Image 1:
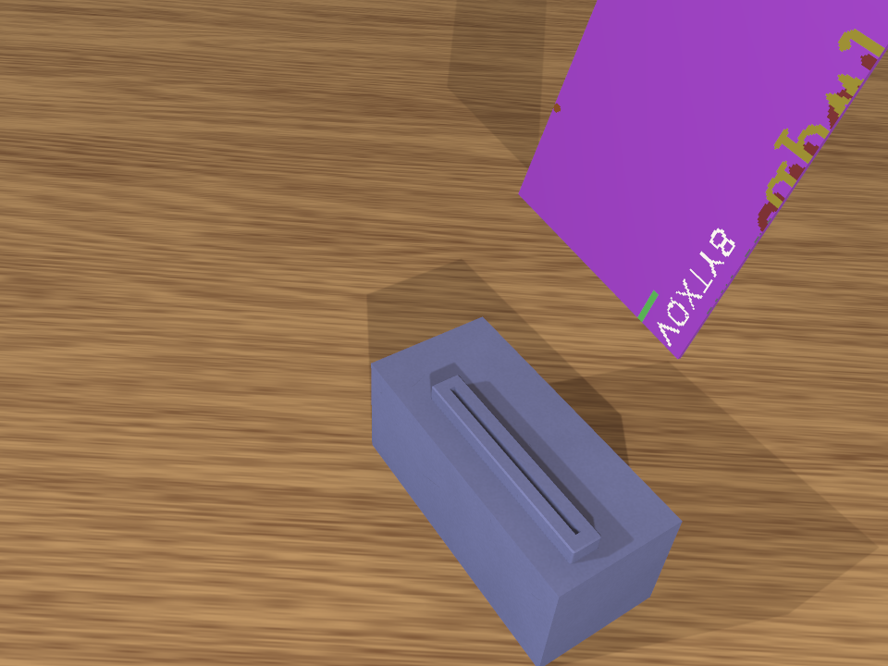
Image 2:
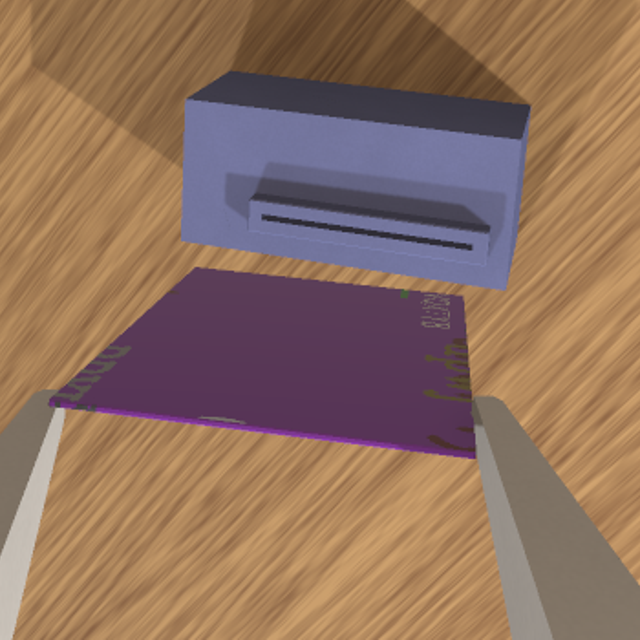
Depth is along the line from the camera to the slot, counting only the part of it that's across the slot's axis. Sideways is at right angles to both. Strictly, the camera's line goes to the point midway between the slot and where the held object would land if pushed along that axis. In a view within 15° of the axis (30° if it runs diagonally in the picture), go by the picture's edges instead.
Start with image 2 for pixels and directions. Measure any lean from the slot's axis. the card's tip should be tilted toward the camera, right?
yes
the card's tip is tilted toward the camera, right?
no
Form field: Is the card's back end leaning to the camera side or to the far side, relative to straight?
The back end leans 13° to the camera side.
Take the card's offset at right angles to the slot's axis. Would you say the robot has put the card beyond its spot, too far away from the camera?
No
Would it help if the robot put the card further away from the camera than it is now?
Yes
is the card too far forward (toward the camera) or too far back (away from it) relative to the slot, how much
too far forward, 12 mm
